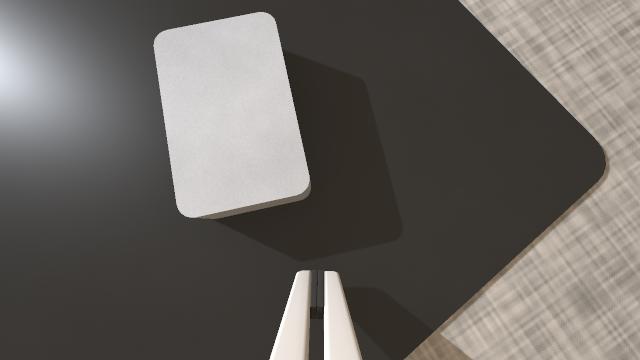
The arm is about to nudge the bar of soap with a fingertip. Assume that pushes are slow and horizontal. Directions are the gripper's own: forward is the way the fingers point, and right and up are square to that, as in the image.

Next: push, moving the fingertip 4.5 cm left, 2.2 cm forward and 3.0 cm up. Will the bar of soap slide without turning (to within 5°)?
No

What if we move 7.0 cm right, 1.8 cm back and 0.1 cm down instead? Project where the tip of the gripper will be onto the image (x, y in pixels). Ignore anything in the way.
(497, 315)
